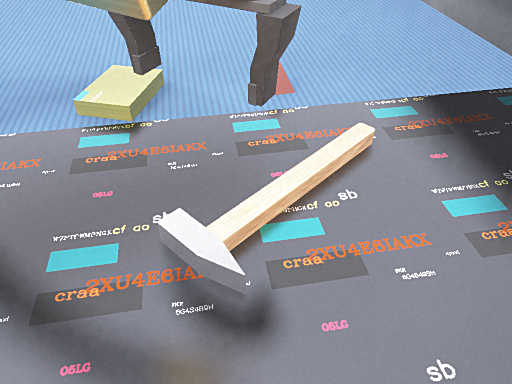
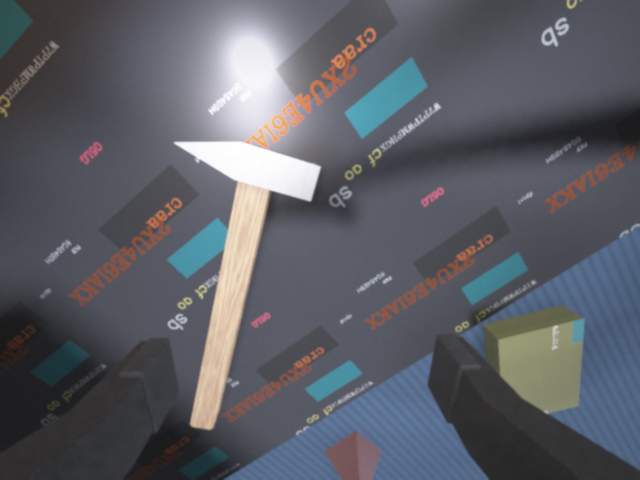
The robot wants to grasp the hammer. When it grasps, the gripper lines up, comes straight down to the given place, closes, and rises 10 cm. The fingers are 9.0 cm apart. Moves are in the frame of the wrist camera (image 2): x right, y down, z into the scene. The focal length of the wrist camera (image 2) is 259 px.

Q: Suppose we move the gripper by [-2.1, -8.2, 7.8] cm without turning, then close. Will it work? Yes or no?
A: Yes
